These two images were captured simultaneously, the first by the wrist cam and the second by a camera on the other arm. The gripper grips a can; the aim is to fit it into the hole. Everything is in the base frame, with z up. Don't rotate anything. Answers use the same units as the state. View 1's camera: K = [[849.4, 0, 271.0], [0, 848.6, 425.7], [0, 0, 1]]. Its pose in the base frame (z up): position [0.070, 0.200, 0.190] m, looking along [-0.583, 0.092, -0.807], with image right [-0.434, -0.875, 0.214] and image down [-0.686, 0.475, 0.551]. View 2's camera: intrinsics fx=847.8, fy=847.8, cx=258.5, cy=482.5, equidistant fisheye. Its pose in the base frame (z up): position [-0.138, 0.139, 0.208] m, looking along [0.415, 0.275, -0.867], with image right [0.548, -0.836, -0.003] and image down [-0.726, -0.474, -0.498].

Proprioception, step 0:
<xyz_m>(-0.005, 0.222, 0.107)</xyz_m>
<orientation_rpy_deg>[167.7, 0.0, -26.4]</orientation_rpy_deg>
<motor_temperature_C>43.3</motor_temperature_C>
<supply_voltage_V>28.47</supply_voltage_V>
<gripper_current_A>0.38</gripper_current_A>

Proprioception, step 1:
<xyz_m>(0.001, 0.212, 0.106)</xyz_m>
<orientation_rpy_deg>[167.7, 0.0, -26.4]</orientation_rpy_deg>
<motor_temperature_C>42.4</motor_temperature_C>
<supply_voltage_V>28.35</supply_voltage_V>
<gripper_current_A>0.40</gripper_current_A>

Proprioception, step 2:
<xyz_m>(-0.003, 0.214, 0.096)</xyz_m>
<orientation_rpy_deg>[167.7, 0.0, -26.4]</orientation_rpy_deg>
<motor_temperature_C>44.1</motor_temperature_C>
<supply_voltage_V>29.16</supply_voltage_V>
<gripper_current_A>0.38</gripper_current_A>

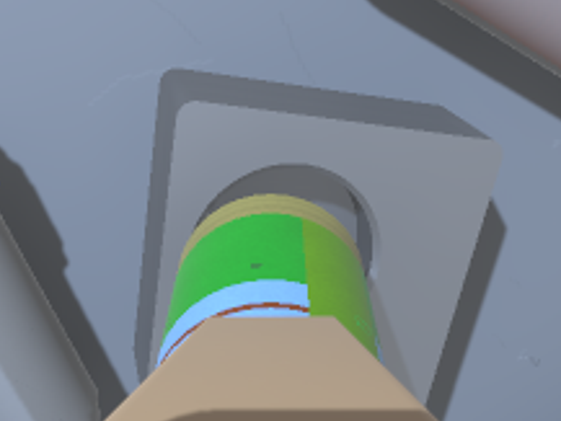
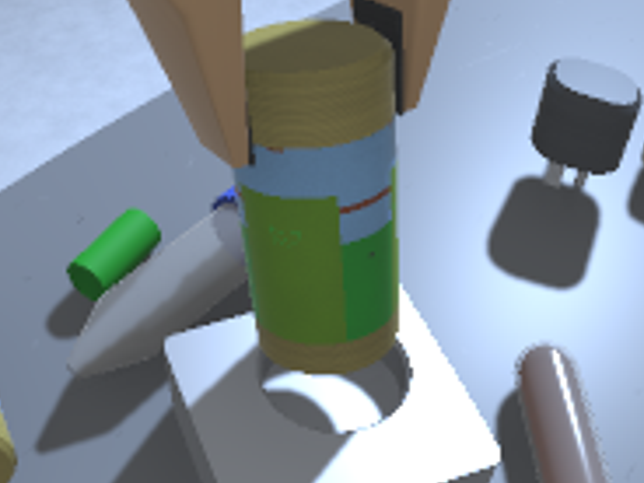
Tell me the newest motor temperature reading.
44.1 C

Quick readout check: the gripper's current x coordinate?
-0.003 m

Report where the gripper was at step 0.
(-0.005, 0.222, 0.107)
